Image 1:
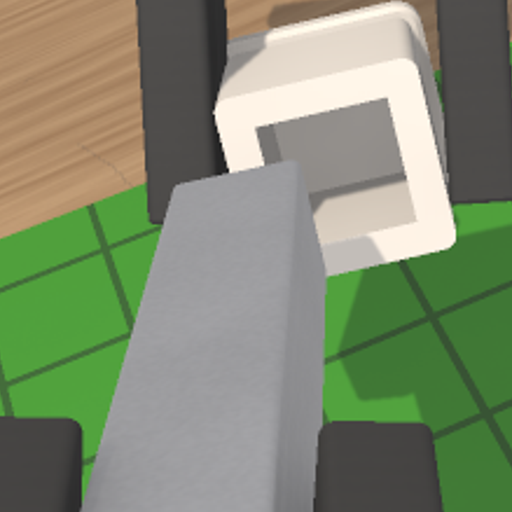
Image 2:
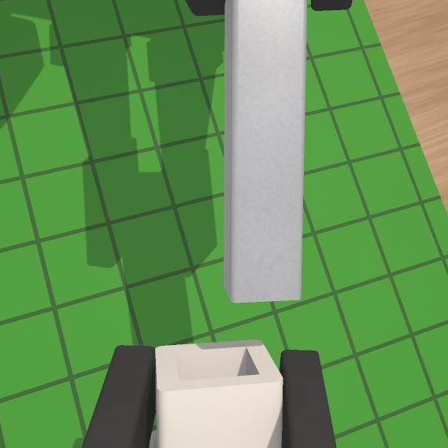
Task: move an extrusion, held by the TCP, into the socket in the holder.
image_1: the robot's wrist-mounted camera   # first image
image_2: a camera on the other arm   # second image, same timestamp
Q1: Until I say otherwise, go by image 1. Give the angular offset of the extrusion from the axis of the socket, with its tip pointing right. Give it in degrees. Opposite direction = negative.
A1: 0
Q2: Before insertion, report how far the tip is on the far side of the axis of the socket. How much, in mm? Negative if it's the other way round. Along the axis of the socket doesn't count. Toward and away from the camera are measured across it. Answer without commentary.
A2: 2.2
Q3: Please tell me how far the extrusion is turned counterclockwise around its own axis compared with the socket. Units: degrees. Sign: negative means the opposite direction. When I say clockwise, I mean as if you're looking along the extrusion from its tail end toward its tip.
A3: -1
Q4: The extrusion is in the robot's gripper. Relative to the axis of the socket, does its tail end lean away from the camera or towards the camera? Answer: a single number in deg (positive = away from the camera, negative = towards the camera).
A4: 0
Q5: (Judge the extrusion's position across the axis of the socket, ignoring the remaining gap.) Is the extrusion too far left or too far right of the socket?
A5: left
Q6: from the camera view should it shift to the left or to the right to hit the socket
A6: to the right
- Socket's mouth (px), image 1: (336, 175)
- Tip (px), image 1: (250, 232)
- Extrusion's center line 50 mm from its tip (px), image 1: (219, 441)
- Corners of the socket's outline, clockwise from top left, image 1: (254, 127), (387, 97), (417, 221), (287, 251)
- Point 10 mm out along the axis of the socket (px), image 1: (336, 202)
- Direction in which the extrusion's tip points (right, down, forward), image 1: [-0.06, -0.22, 0.97]
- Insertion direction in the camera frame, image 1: [-0.06, -0.22, 0.97]
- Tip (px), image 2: (260, 292)
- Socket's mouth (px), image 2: (215, 362)
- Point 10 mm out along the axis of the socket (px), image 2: (215, 318)
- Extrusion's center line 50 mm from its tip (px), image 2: (263, 60)
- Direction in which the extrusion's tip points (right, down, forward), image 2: [-0.02, 0.99, 0.12]
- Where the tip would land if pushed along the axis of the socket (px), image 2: (260, 360)
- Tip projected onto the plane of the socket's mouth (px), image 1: (256, 186)
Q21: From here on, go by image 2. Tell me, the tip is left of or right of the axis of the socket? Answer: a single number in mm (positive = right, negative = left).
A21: 10.0
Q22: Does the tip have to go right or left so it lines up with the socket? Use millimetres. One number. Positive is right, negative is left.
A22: -10.0
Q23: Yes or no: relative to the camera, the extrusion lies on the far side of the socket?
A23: Yes
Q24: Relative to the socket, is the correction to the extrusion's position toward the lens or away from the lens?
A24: Toward the lens
